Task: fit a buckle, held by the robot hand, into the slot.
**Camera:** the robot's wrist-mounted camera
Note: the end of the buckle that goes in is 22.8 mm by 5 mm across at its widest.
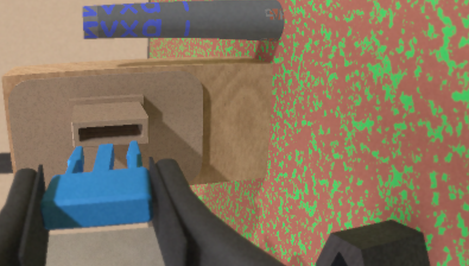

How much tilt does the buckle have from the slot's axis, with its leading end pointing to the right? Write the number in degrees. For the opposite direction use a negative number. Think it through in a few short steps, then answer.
Leading end at (107, 150)
30 mm back along its center line: (99, 189)
If it were straight, that would be at (113, 188)
The difference has a component of 13.3 px to the left
At about 3.8 px/mm, that's 13.3 / 3.8 = 3.5 mm
Its rear end leans asin(3.5 / 30) = 7° that way, so its leading end points to the right
Answer: 7

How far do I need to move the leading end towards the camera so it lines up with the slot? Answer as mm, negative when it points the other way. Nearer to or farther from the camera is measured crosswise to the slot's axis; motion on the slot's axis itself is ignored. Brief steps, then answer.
Leading end at (107, 150), slot at (110, 132)
Gap along the axis ≈ 12.6 mm
Pushed straight in, it lands at (105, 139)
Its miss has a component of 5.1 px further from the camera
Scale that way ≈ 2.64 px/mm
Offset = 5.1 / 2.64 = 1.9 mm
Answer: 1.9

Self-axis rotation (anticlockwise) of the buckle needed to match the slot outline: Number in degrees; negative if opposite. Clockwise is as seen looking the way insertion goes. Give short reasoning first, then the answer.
Across its leading end, its midline runs from (76, 153) to (137, 147)
Matched to the slot, that would run from (76, 151) to (138, 149)
So it's rolled about 4° anticlockwise
Answer: -4

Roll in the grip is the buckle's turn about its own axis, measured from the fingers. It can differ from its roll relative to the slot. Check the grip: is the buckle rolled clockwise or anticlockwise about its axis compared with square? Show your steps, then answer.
Across its leading end, its midline runs from (76, 153) to (137, 147)
Square in the fingers, that would run from (76, 151) to (138, 149)
So it's rolled about 4° anticlockwise
Answer: Anticlockwise

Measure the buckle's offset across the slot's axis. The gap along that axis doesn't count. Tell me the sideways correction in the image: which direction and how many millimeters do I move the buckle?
Right, 2.3 mm

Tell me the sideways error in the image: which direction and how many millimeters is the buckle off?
Left, 2.3 mm
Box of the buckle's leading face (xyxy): [75, 140, 138, 160]
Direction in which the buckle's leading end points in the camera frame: [-0.02, -0.31, 0.95]
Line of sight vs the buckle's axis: 20°
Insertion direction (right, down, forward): [-0.14, -0.29, 0.95]
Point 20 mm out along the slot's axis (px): (114, 151)
